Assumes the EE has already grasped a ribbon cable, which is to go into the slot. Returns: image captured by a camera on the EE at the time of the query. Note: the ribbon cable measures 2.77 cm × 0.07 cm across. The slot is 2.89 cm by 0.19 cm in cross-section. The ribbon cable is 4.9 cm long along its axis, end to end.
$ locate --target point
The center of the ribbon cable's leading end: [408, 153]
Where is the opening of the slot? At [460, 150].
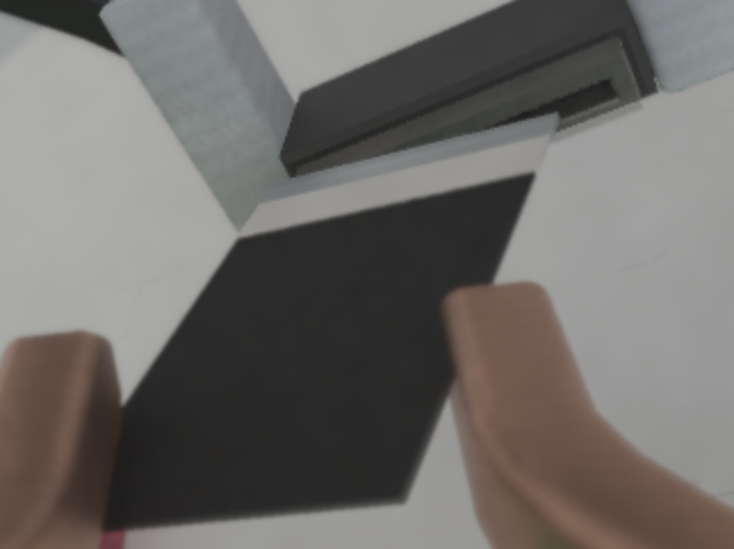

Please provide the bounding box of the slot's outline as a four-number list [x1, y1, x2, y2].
[315, 79, 617, 214]
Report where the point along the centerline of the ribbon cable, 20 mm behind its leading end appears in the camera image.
[341, 274]
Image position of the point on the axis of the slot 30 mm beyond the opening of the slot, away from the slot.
[450, 314]
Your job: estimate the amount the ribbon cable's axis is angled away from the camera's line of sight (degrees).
32
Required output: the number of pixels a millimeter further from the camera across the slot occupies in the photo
10.1
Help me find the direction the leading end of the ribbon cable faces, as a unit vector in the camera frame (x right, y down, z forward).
[0.35, -0.59, 0.73]
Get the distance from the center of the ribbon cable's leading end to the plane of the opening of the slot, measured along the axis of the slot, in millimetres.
5.1
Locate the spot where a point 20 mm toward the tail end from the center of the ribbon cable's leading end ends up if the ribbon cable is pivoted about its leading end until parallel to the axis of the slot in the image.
[393, 258]
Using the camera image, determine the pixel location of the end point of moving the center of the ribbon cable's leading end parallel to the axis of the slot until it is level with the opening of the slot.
[411, 130]
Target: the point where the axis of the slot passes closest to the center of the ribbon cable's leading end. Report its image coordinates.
[458, 173]
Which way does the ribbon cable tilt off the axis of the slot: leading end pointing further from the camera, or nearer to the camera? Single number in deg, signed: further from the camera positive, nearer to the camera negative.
-6
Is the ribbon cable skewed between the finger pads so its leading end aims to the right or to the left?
Right
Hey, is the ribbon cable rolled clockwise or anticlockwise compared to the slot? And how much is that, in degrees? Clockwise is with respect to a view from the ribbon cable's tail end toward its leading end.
3 degrees clockwise
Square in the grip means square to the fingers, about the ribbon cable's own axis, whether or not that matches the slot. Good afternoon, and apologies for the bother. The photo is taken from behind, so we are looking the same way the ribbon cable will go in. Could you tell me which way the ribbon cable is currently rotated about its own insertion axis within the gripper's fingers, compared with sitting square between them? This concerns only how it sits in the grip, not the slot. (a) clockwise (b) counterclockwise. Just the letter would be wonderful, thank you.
b
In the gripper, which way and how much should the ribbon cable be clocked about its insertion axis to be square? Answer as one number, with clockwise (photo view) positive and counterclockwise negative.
18°
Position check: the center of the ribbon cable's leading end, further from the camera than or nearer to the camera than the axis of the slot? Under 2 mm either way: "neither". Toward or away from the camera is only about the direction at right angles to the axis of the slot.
neither
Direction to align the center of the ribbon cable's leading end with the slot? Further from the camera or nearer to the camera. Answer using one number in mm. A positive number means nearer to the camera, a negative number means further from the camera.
-1.6
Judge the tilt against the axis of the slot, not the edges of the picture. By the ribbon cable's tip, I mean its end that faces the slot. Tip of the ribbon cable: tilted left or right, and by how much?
Right by 11°
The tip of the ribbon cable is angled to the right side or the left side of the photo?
It is angled to the right side.
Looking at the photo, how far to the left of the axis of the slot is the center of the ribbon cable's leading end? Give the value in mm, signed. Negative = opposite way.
4.6
